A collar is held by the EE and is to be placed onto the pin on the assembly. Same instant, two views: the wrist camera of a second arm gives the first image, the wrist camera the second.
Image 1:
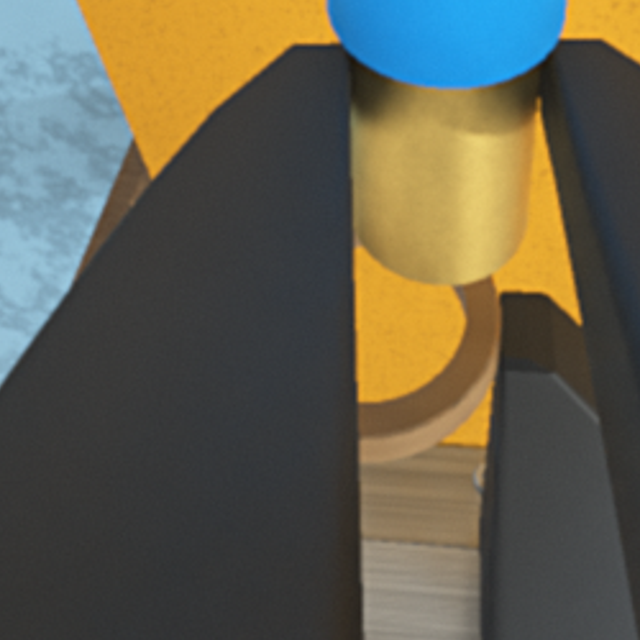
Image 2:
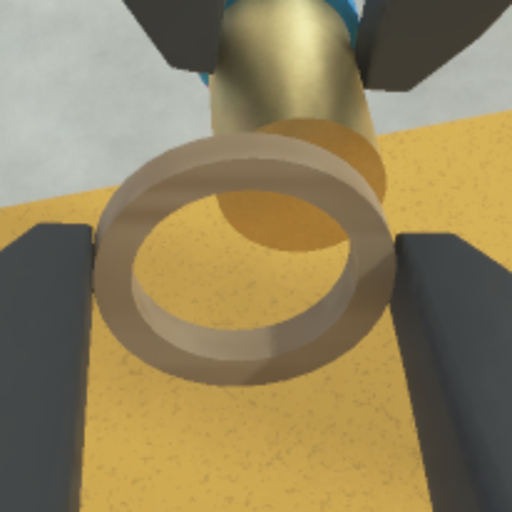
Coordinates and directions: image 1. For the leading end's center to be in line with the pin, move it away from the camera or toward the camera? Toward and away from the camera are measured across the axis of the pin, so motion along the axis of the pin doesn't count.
Away

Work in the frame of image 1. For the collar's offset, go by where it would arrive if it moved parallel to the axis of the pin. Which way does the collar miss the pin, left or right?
left

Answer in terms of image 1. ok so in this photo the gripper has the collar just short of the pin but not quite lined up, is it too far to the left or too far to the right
too far to the left
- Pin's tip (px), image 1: [438, 208]
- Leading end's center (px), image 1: [366, 306]
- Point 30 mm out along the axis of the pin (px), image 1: [433, 378]
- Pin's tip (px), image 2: [300, 187]
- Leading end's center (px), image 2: [239, 249]
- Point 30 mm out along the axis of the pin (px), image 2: [335, 400]
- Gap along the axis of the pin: 14 mm
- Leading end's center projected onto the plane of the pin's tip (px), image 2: [232, 166]
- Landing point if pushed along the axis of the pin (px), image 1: [365, 225]

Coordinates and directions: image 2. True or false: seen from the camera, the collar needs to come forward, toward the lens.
False

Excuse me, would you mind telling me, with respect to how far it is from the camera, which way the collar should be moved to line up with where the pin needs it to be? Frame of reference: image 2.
Farther from the camera

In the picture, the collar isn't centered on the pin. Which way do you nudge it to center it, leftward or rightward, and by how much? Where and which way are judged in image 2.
Rightward, 7 mm

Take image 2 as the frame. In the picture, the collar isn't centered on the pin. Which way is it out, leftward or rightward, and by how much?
Leftward, 7 mm
